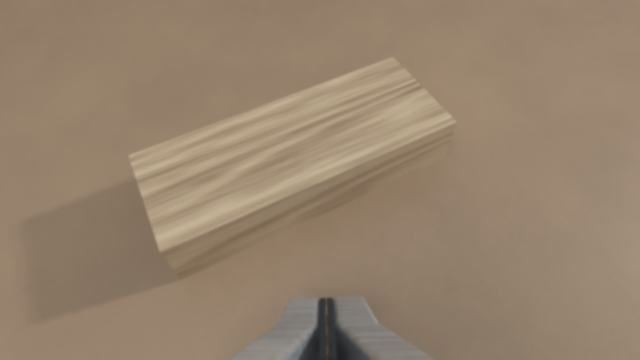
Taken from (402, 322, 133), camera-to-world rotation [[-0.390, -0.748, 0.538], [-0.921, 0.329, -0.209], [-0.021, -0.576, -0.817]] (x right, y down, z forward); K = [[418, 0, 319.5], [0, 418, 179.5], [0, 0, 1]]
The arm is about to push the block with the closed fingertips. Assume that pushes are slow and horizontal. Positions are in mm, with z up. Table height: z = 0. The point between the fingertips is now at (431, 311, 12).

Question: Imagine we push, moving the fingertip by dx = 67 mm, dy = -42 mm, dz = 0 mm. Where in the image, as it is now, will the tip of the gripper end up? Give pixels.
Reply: (356, 129)

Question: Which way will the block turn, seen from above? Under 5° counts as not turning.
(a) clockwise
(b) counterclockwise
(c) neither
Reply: b
